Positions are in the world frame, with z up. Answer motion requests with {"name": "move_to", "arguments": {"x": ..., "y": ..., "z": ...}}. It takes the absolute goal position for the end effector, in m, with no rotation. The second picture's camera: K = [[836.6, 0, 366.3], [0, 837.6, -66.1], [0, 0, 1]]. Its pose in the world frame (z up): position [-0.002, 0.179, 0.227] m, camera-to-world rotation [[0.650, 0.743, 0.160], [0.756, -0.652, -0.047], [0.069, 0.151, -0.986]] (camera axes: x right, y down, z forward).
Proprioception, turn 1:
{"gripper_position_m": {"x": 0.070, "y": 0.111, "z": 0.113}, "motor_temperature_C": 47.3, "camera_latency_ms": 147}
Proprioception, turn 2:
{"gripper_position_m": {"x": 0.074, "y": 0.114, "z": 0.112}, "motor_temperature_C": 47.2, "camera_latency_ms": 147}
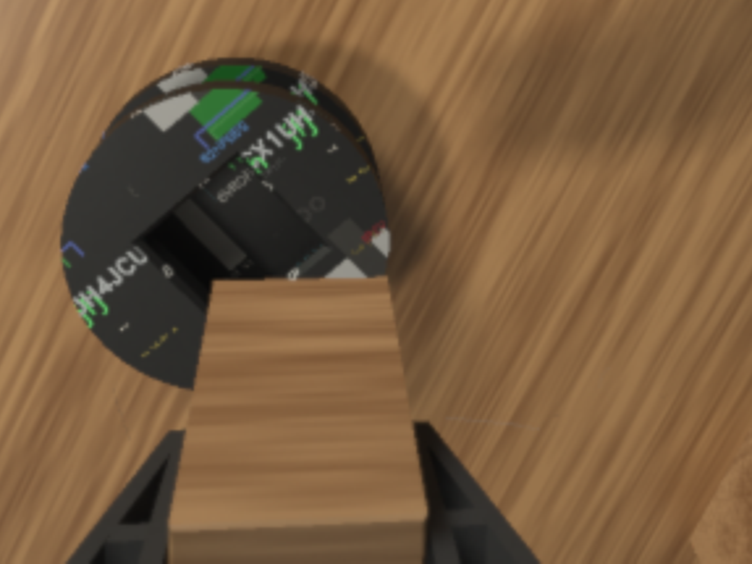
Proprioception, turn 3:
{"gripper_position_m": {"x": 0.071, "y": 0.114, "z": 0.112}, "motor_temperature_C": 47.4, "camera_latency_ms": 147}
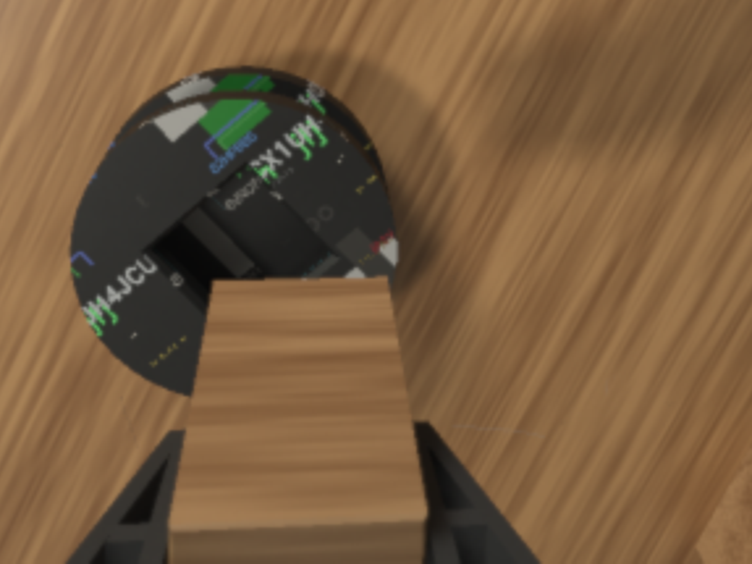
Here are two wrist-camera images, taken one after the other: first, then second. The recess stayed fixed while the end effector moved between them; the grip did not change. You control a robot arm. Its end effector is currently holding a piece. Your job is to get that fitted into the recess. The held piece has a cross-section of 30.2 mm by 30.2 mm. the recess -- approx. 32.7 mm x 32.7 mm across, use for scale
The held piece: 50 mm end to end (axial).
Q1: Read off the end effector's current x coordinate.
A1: 0.071
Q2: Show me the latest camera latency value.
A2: 147 ms
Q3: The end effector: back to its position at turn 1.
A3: {"name": "move_to", "arguments": {"x": 0.070, "y": 0.111, "z": 0.113}}
